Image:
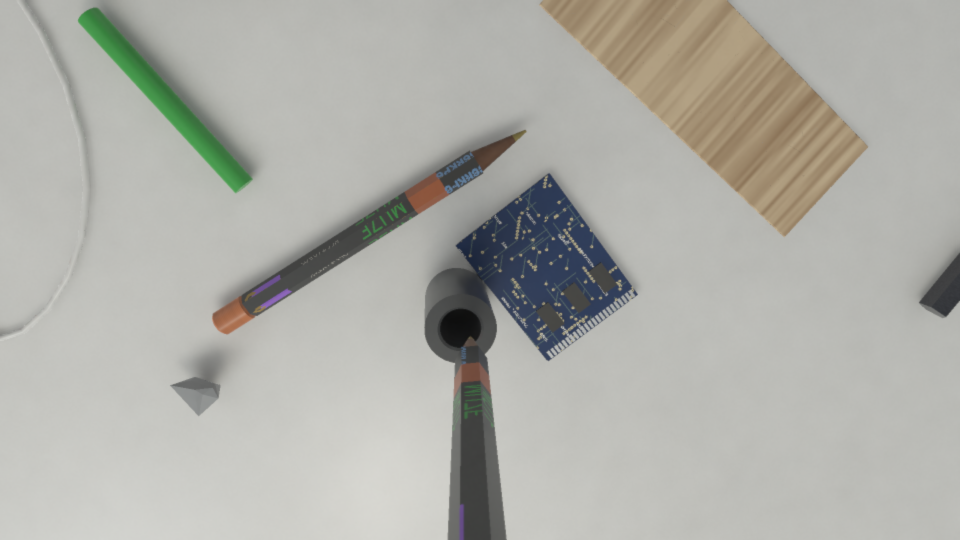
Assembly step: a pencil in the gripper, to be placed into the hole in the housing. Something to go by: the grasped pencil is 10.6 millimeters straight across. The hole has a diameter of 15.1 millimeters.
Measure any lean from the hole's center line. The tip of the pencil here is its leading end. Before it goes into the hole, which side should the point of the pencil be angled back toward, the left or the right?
It should be angled back toward the left.

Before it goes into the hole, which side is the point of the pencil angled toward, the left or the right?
It's angled toward the right.

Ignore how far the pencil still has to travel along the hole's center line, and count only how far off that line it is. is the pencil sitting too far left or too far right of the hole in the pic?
too far right

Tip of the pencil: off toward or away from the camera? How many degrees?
Away, 2.1°

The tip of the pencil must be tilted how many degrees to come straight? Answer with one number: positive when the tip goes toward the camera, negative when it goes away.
+2.1°

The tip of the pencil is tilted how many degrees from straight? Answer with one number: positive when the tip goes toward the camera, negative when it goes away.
-2.1°

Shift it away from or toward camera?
Toward

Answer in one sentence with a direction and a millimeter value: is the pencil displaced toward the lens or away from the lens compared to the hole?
It is displaced 3.4 mm away from the lens.
